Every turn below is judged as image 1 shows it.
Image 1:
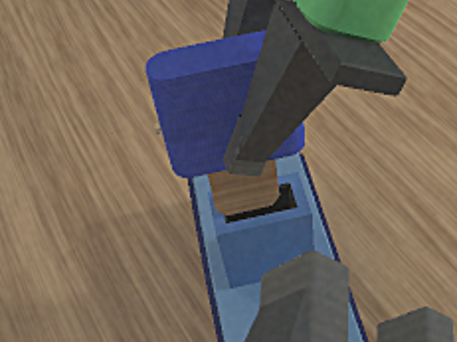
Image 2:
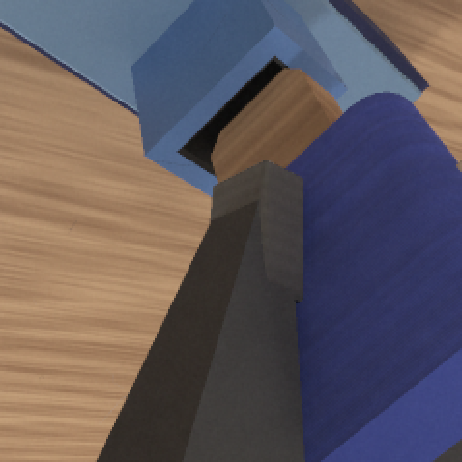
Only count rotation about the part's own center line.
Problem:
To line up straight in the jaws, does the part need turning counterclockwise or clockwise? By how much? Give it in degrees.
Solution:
5° counterclockwise

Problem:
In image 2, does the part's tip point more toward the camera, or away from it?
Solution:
away

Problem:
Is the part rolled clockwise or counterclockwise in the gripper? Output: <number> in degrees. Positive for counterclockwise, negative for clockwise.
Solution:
-5
